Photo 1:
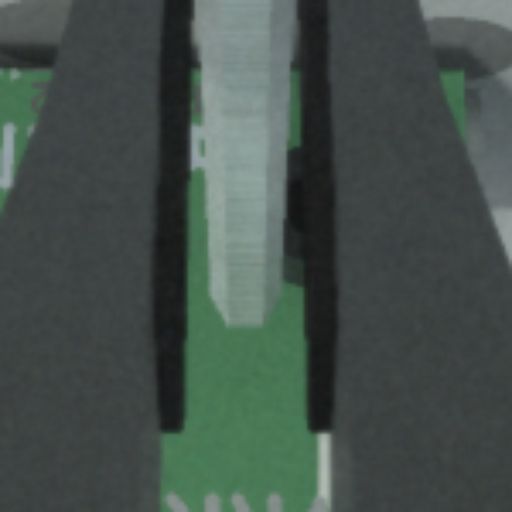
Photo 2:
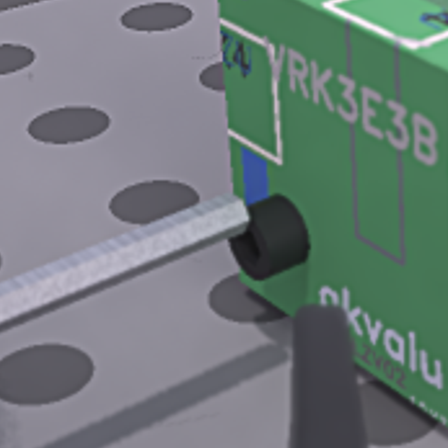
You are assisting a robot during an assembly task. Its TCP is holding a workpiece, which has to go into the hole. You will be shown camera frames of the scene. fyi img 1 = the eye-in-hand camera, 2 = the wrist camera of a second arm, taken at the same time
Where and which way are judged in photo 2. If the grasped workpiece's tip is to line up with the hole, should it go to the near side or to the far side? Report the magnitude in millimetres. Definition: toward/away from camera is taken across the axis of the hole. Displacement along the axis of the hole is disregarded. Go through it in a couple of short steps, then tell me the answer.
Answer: Photo 2: tip at x=239, y=211, hole at x=247, y=245
Photo 1: tip at x=245, y=298, hole at x=314, y=202
Let g be the gap along the axis, d the offset away from photo 2's camera, and s the offset downward in photo 2
s ≈ -4.2 mm
In photo 2 it looks -0.6 mm out along the axis: 0.88 g + 0.47 d + 0.01 s = -0.6
In photo 1 it looks -4.4 mm across the axis (right is positive): 0.77 d - 0.64 s = -4.4
Solving: g = 4.3 mm, d = -9.2 mm
Final answer: far side, 9.2 mm
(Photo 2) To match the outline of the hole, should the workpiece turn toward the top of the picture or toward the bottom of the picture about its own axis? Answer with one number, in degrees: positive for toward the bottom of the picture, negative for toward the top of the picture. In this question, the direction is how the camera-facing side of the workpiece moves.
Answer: 0
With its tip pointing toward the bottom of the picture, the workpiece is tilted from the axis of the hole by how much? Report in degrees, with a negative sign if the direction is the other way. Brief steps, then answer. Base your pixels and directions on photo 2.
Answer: Tip at x=239, y=211
30 mm back along its center line: x=9, y=304
If it were straight, that would be at x=9, y=304
The difference has a component of 0.0 px toward the top of the picture
At about 9.31 px/mm, that's 0.0 / 9.31 = 0.0 mm
Its back end leans asin(0.0 / 30) = 0° that way
Final answer: 0
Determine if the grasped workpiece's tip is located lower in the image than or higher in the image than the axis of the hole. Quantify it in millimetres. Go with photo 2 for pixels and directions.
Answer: higher, 4.2 mm
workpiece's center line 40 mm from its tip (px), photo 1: x=245, y=78
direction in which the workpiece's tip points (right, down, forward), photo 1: [0.00, 0.48, 0.88]
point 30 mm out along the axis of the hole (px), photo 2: x=30, y=337
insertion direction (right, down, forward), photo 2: [0.80, -0.29, 0.53]
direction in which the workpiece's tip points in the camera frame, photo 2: [0.80, -0.29, 0.53]
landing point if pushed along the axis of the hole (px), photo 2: x=268, y=199
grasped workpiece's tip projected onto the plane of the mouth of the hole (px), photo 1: x=245, y=315
